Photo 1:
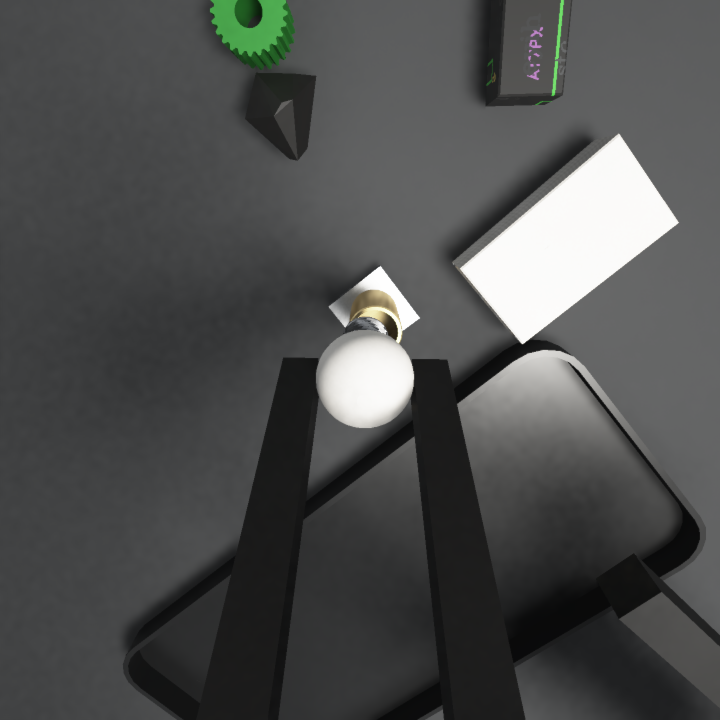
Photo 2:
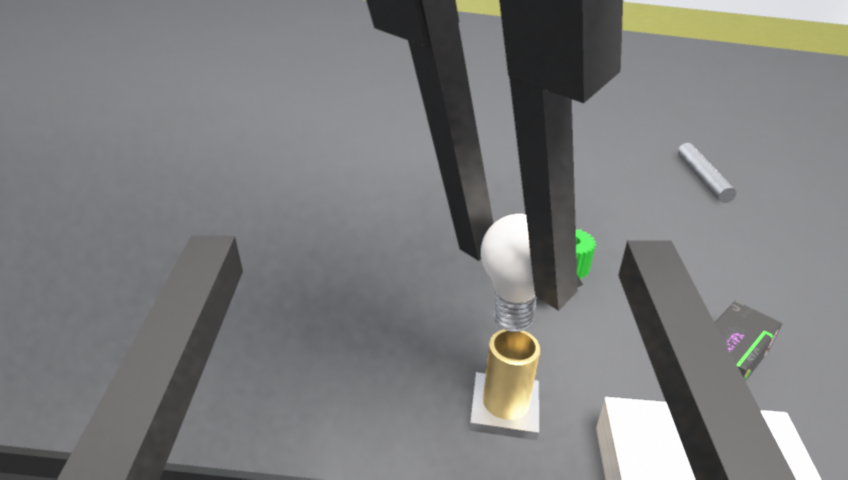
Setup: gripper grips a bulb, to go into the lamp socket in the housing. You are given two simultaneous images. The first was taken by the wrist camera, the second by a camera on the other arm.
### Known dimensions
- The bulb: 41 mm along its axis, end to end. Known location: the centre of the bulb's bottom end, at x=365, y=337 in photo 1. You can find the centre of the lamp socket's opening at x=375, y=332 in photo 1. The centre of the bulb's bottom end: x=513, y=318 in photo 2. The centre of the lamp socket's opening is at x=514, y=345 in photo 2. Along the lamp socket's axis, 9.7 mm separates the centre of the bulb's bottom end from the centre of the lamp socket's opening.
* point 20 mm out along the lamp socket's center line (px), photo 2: x=521, y=301
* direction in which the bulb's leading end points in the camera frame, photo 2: [0.03, 0.79, 0.61]
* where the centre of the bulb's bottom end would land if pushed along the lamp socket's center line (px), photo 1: x=365, y=328
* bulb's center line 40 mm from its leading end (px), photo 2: x=521, y=224
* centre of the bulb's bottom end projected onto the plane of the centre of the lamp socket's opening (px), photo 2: x=510, y=338

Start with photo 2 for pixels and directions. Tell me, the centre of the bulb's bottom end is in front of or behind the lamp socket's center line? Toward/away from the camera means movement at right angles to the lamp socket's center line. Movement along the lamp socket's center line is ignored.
behind

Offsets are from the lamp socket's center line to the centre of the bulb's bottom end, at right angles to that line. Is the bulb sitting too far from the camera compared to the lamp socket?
Yes
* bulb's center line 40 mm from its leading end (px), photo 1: x=364, y=399

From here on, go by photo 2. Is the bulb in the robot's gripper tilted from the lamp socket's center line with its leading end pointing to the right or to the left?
right

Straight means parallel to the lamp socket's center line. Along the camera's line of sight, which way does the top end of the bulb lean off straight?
Toward the camera

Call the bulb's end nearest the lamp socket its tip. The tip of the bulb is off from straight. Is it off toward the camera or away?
away

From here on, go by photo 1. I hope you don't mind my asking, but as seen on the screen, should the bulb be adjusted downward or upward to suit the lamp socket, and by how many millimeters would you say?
Downward, 1.2 mm

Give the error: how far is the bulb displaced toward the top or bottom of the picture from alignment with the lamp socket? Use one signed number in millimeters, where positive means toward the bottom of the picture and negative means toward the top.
-1.2 mm

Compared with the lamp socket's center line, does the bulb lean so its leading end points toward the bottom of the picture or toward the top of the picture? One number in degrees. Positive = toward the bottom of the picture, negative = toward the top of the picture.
-4.6

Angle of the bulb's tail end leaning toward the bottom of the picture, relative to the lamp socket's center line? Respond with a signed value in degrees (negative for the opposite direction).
4.6
